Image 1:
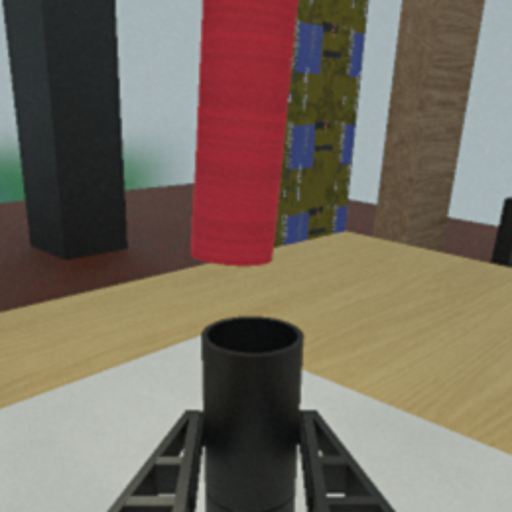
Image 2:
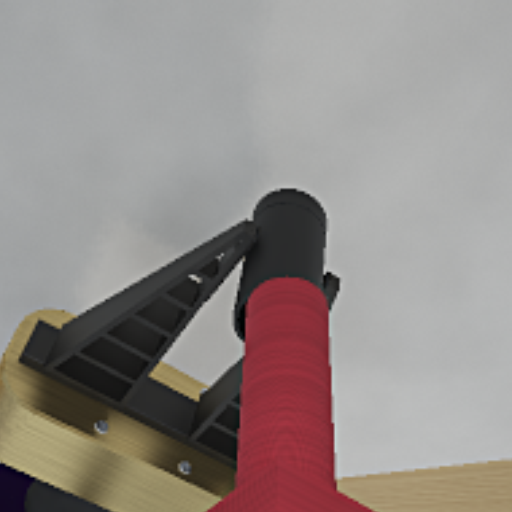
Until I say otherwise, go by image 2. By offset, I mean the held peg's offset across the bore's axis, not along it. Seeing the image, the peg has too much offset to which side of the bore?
The right

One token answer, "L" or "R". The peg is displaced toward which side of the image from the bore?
R

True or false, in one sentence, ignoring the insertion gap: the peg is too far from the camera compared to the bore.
False, it is not too far from the camera.

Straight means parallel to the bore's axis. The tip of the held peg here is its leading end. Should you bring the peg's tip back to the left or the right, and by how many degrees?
The right, 4°

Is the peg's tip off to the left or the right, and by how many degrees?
The left, 4°
